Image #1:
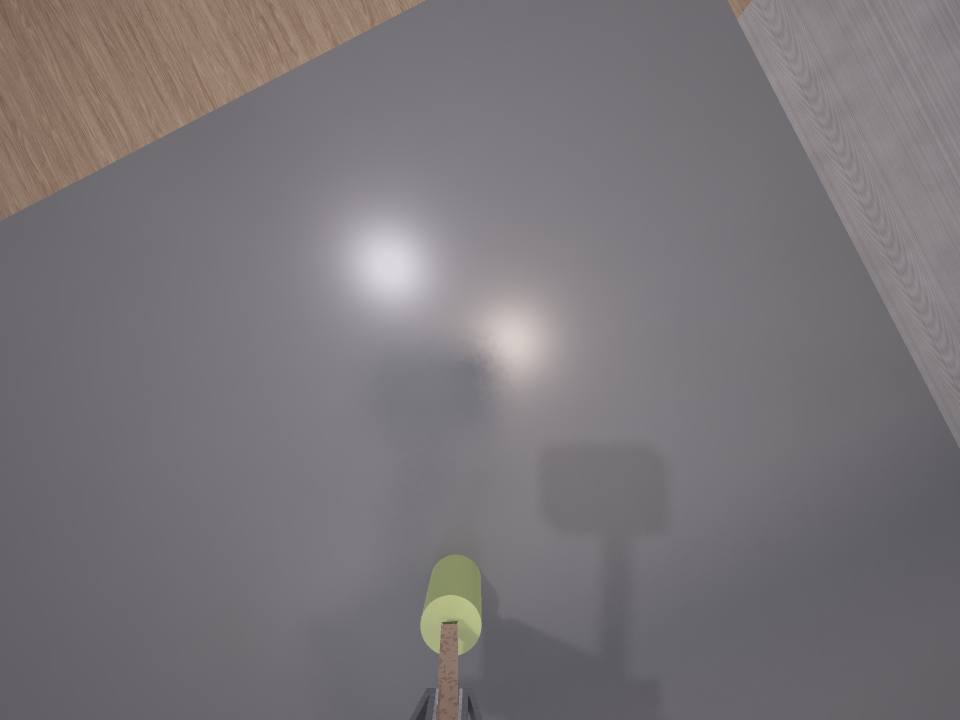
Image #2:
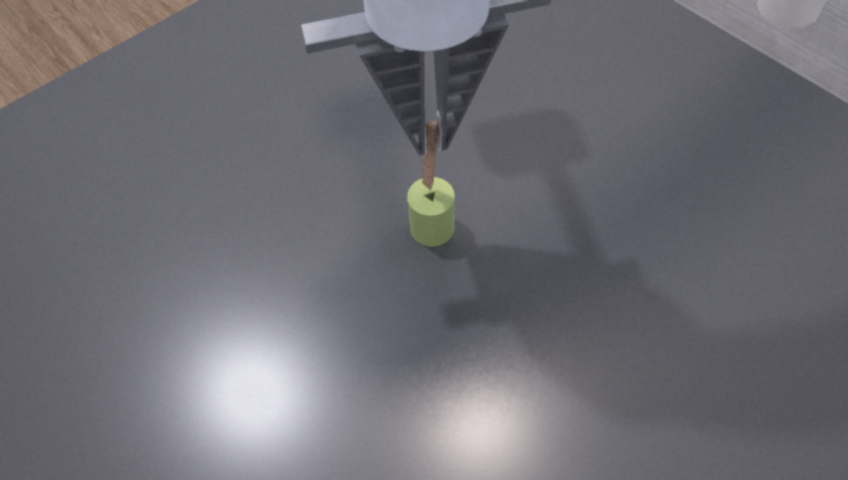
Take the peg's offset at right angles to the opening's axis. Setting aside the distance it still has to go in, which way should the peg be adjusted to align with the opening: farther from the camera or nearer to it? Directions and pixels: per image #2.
Nearer
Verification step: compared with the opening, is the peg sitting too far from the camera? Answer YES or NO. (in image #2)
YES
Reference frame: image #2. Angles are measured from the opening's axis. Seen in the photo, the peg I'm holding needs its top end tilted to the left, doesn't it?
Yes
